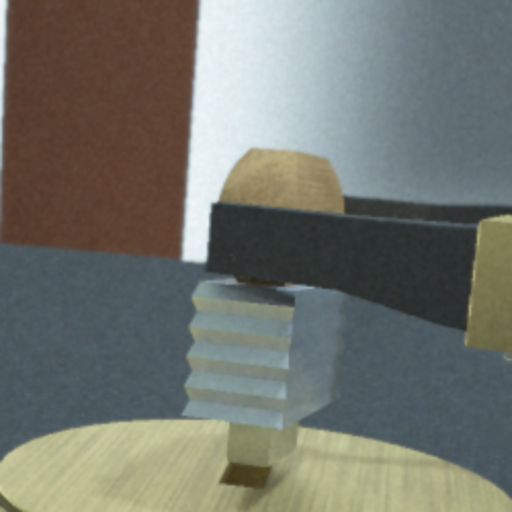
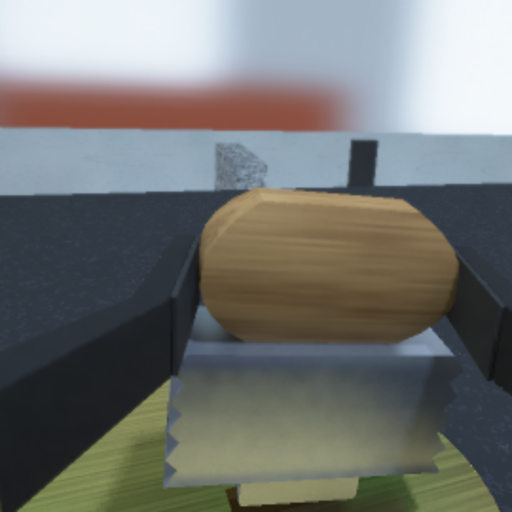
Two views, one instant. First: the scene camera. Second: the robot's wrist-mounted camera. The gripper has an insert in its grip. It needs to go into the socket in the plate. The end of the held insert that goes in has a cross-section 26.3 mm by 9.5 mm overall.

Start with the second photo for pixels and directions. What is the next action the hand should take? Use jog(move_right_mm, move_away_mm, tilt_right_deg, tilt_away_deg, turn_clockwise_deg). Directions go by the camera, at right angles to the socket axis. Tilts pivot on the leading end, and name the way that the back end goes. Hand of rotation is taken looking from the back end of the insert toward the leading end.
jog(-1.6, 2.5, -4, -1, -9)
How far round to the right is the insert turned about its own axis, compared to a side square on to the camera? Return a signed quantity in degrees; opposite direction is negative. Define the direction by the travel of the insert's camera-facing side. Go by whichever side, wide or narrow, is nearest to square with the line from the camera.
17
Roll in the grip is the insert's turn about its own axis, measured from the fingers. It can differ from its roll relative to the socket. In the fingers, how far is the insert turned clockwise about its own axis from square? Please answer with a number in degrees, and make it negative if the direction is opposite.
-9
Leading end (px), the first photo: (262, 455)
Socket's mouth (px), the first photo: (247, 470)
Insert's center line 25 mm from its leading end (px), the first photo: (272, 346)
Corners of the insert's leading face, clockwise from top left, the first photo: (227, 461), (257, 445), (294, 450), (267, 467)
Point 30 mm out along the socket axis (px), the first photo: (258, 340)
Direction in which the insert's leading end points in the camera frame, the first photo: [-0.08, 0.99, 0.14]
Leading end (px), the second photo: (294, 487)
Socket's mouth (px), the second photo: (286, 491)
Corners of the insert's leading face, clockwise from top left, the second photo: (237, 475), (341, 469), (351, 498), (240, 506)
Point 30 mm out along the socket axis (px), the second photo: (293, 379)
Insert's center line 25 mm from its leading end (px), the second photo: (308, 390)
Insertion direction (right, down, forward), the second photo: [-0.07, 0.96, 0.28]
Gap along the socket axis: 3.7 mm
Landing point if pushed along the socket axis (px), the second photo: (293, 500)
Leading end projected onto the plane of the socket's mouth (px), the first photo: (260, 471)
